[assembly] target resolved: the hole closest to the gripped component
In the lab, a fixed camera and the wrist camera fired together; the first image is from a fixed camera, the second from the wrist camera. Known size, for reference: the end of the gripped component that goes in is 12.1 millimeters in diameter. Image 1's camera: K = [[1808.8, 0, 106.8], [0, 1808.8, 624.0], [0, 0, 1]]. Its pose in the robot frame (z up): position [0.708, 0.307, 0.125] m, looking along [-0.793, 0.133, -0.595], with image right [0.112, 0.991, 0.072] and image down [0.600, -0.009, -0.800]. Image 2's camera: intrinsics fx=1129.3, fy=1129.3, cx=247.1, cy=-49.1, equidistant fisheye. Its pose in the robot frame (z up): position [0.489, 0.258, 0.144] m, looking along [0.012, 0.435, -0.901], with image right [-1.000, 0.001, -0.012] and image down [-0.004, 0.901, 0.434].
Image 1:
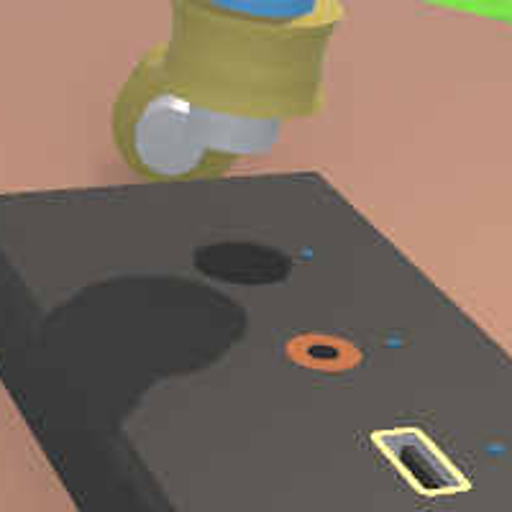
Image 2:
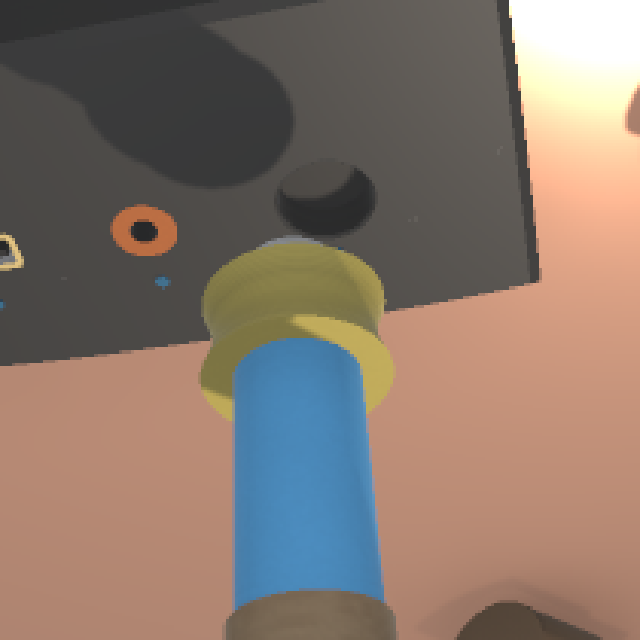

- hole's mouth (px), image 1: [242, 261]
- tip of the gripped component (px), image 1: [230, 137]
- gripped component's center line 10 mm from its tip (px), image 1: [243, 61]
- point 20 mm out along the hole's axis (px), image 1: [259, 123]
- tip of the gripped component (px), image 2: [291, 268]
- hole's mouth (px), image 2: [325, 200]
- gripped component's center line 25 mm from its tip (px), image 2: [299, 426]
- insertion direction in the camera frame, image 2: [0.01, -0.43, 0.90]
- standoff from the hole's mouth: 20.2 mm
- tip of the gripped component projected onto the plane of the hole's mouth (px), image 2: [288, 173]
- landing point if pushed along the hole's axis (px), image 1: [213, 278]
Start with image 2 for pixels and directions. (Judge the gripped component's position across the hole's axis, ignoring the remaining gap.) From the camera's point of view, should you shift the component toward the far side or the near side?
The far side
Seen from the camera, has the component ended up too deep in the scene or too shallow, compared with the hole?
Too shallow
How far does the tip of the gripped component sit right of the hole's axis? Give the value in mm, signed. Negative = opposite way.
-5.1
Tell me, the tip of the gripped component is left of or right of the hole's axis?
left
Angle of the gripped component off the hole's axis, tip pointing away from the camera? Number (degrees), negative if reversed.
-4
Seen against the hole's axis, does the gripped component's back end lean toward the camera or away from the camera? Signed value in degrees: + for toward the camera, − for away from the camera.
-4
